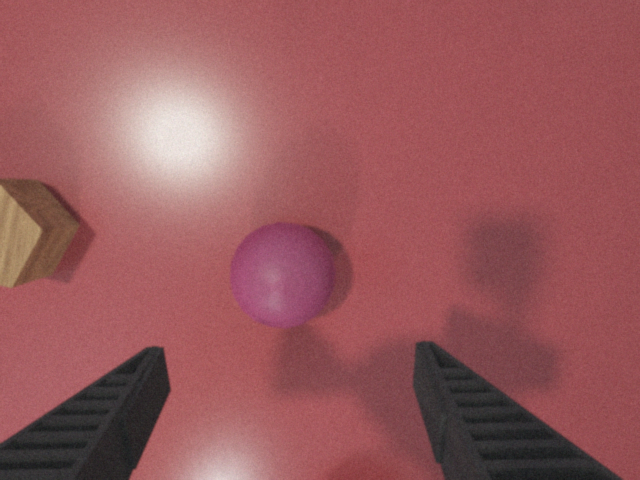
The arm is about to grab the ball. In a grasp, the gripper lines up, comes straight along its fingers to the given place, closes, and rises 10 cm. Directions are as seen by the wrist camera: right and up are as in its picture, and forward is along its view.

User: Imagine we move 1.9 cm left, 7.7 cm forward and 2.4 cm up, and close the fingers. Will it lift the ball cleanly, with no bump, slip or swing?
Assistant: Yes
